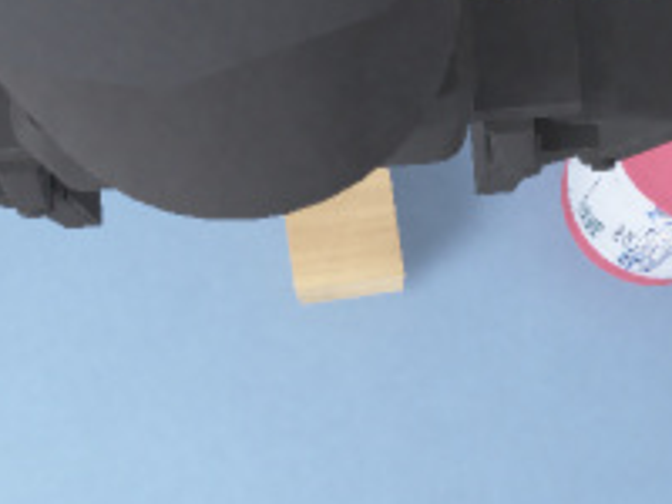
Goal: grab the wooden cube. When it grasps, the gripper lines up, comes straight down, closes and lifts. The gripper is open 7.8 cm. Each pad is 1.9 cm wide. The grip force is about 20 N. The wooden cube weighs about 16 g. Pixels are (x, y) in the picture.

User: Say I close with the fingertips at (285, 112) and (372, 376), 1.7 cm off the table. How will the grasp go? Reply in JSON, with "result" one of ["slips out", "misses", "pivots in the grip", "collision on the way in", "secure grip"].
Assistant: {"result": "secure grip"}
